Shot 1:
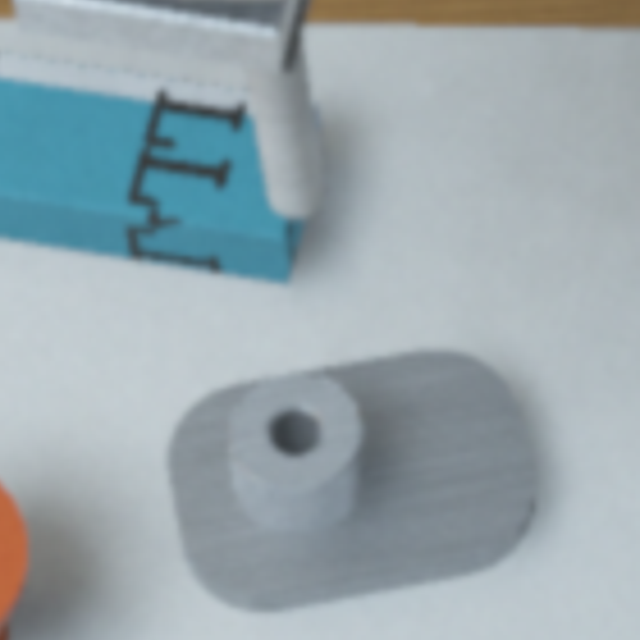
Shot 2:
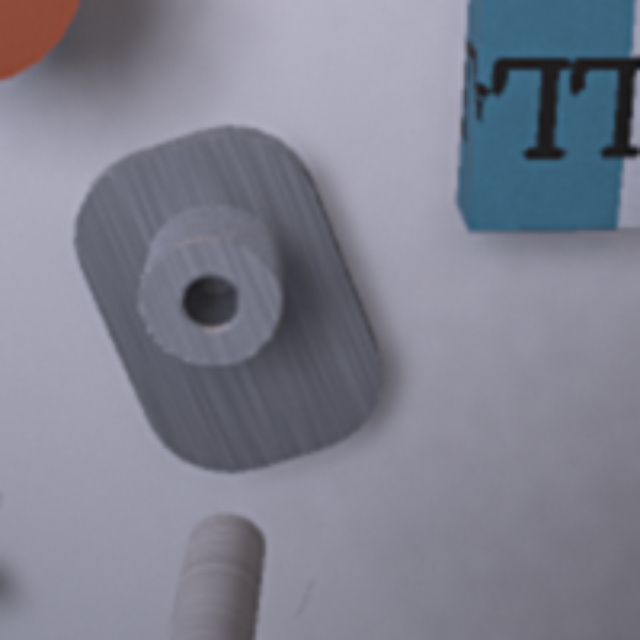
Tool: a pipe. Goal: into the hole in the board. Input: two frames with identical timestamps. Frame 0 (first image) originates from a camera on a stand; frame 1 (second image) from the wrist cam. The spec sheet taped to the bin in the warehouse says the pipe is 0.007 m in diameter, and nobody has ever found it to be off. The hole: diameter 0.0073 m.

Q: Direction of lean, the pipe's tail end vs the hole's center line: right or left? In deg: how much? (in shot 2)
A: left, 3 degrees

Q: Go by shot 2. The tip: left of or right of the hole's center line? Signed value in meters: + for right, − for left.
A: 0.004

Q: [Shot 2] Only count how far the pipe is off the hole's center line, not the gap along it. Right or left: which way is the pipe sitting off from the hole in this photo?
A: right

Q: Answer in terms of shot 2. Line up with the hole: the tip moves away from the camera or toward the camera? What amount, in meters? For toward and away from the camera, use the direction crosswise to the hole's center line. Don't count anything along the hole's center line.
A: toward, 0.002 m

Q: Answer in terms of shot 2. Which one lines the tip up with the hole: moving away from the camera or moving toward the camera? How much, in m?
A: toward, 0.002 m
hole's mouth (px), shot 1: (295,430)
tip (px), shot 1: (297,192)
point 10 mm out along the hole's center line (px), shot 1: (292,395)
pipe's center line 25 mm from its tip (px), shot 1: (278,82)
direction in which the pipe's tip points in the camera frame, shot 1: [0.03, 0.46, 0.89]
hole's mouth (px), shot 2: (210,303)
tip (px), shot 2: (227,545)
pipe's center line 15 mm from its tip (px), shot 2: (211,634)
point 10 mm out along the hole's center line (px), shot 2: (207,334)
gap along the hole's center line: 0.055 m
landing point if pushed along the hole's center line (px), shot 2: (241,317)
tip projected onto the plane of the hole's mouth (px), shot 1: (313,408)
